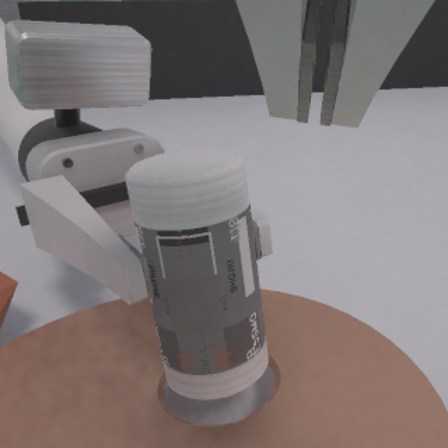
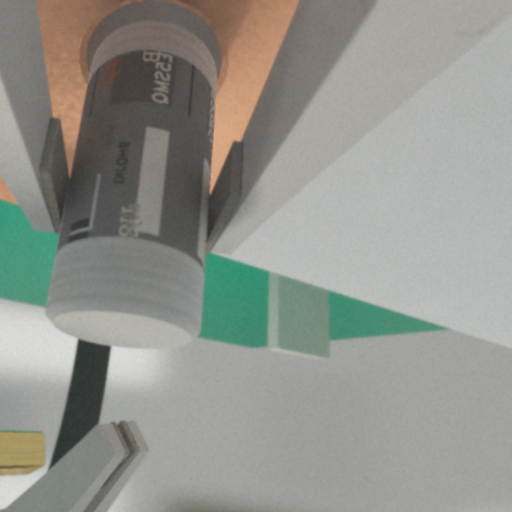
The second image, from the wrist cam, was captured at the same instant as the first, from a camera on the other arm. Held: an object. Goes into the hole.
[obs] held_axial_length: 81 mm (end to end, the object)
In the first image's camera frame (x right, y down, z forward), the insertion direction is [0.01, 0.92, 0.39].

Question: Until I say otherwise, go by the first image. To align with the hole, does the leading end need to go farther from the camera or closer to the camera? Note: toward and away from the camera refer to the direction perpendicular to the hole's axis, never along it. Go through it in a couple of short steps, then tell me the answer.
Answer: The first image: leading end at [218, 368], hole at [219, 379]
The second image: leading end at [153, 77], hole at [152, 70]
Let g be the gap along the axis, d the offset away from the first image's camera, and s the offset to the right in the first image
s ≈ -0.2 mm
In the first image it looks 4.0 mm out along the axis: 0.76 g + 0.65 d = 4.0
In the second image it looks 2.0 mm out along the axis: 0.72 g - 0.63 d + 0.29 s = 2.0
Solving: g = 4.1 mm, d = 1.4 mm
Answer: closer
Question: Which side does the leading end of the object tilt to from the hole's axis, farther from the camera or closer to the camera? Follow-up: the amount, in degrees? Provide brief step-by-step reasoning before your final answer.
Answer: If it were straight, the object would be seen about 51° from end-on
It's seen about 54° from end-on
Its tail end leans 54 - 51 = 3° farther from the camera, so its leading end points closer to the camera
Answer: closer, 3°
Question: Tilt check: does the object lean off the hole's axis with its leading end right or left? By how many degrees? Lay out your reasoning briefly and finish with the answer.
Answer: Leading end at [218, 368]
50 mm back along its center line: [199, 248]
If it were straight, that would be at [207, 250]
The difference has a component of 7.8 px left
At about 2.99 px/mm, that's 7.8 / 2.99 = 2.6 mm
Its tail end leans asin(2.6 / 50) = 3° that way, so its leading end points right
Answer: right, 3°
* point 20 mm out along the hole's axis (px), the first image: [215, 336]
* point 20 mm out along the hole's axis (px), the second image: [147, 126]
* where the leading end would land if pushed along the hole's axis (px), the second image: [154, 66]
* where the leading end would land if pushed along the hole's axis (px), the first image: [219, 377]
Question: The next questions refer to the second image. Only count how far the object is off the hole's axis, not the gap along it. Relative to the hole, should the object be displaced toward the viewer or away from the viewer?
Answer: Away from the viewer
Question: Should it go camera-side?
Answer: No.
